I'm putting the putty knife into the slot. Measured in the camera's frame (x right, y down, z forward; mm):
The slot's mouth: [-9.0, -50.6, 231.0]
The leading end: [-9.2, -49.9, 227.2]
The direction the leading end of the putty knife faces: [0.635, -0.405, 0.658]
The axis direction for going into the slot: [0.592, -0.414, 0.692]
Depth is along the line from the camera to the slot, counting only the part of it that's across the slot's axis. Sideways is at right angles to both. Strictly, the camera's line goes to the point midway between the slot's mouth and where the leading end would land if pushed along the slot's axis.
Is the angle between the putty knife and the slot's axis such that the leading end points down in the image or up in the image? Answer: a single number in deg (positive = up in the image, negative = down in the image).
-1
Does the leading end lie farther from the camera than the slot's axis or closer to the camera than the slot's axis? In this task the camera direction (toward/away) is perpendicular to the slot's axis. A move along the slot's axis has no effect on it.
Closer
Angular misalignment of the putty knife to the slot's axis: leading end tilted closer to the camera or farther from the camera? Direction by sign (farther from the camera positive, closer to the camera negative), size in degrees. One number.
-3
